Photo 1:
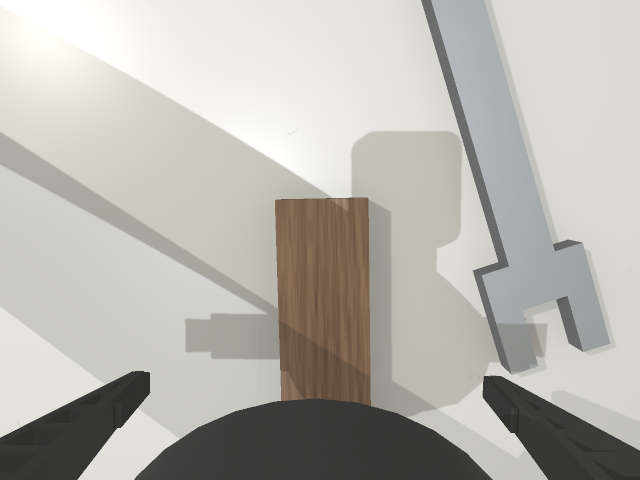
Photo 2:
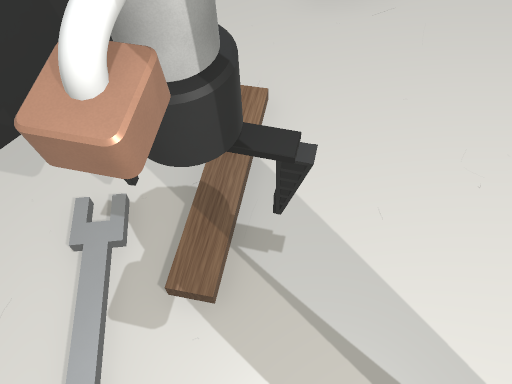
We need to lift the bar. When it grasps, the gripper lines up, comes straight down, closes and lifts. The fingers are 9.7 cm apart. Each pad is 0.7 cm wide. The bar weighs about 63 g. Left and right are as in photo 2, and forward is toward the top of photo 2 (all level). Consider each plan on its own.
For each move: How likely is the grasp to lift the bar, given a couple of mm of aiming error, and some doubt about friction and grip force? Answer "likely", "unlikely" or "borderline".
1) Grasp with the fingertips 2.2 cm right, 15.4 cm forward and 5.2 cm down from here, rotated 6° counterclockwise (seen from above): borderline
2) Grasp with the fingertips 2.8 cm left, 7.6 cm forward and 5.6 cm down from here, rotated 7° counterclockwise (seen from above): unlikely
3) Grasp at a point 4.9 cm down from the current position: likely
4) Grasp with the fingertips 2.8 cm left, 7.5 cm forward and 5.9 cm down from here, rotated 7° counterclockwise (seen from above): unlikely
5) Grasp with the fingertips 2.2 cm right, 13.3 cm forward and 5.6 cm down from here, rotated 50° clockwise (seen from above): unlikely
